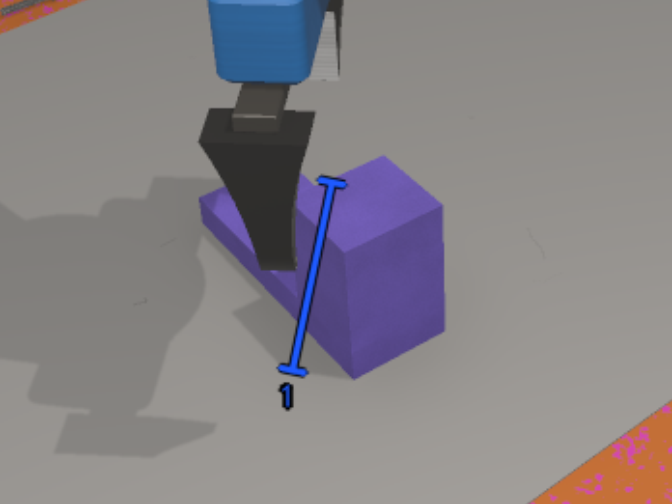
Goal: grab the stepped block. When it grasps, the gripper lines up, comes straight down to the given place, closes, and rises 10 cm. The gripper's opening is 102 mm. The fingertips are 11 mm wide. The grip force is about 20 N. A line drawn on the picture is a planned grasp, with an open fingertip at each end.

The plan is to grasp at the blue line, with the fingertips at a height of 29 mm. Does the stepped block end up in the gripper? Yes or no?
No
